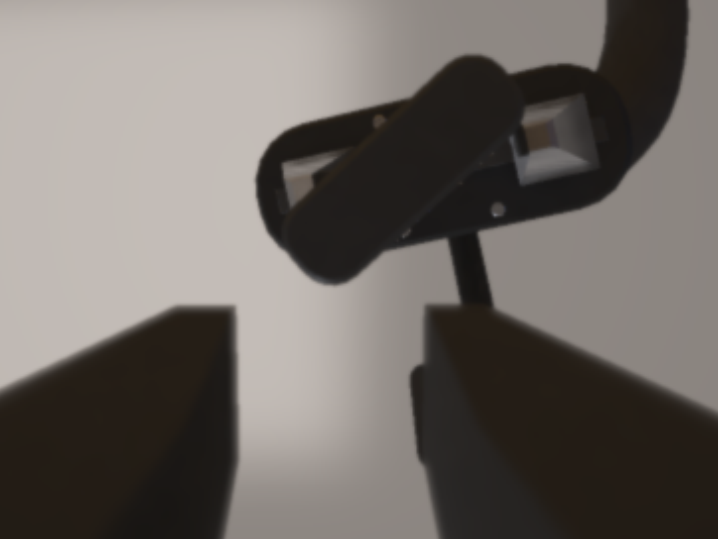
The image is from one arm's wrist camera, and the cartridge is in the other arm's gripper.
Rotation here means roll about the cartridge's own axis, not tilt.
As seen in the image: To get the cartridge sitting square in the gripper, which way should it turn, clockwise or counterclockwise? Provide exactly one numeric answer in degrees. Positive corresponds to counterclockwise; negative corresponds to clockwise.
-30

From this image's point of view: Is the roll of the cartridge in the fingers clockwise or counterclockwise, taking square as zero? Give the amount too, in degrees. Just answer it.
Counterclockwise, 30°
